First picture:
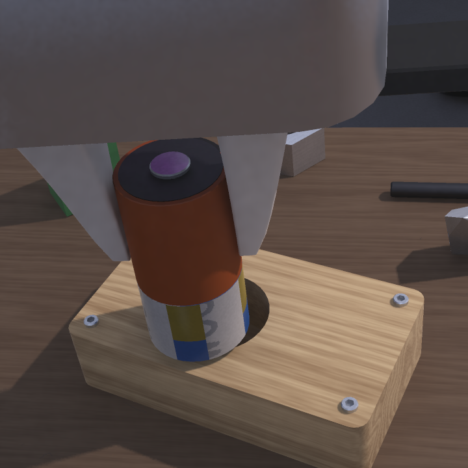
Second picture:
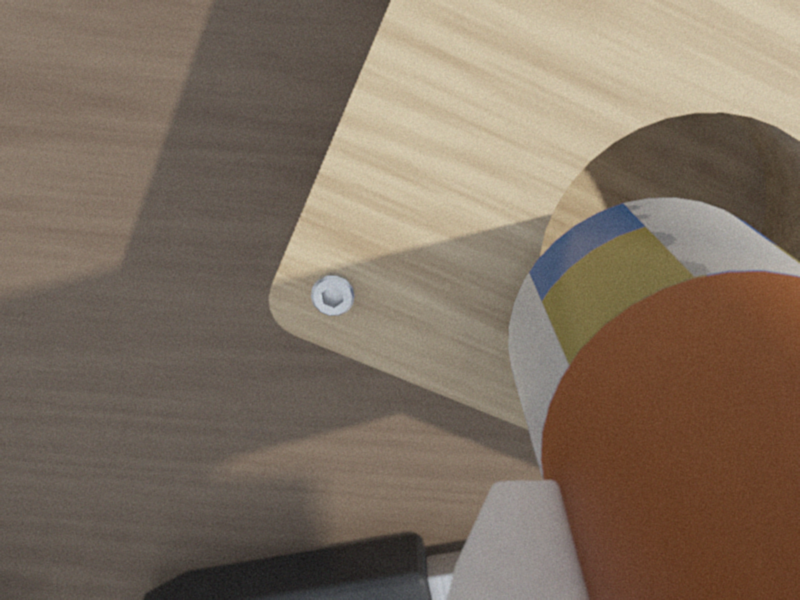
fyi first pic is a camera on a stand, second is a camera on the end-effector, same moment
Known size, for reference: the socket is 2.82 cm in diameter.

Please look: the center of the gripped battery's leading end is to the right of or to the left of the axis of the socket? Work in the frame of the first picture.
left
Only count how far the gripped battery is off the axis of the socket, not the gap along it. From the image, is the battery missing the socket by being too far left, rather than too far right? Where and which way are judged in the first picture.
Yes
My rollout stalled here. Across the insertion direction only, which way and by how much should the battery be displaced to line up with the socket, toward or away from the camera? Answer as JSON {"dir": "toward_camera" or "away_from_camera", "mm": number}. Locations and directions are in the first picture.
{"dir": "away_from_camera", "mm": 5.1}
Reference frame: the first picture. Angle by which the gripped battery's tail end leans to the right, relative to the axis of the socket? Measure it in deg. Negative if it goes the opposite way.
0
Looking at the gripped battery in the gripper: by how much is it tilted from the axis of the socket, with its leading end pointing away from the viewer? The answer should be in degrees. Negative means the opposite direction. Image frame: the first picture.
0
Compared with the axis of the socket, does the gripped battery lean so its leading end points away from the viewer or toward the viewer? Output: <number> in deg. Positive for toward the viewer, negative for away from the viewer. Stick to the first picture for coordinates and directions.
0
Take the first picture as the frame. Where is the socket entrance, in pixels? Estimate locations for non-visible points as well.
(216, 311)
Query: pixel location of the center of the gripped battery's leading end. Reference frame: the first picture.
(199, 324)
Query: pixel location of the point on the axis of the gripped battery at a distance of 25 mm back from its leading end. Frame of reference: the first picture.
(186, 251)
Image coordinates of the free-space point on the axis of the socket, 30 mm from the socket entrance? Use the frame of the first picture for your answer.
(202, 224)
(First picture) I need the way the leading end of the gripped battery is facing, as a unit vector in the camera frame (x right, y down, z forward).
[0.10, 0.75, 0.65]
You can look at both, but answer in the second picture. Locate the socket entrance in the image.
(691, 266)
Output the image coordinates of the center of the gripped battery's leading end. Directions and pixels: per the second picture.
(648, 333)
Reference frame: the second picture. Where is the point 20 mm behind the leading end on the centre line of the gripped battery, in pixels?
(724, 444)
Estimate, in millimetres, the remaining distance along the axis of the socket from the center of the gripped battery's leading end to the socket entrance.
1.6 mm
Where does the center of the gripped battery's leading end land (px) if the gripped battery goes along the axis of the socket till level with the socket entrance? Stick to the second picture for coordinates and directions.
(643, 326)
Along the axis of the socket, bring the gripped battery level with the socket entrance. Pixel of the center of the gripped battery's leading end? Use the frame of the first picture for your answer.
(200, 328)
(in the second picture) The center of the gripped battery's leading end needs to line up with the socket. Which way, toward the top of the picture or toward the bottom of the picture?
up
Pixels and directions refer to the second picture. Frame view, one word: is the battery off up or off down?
down
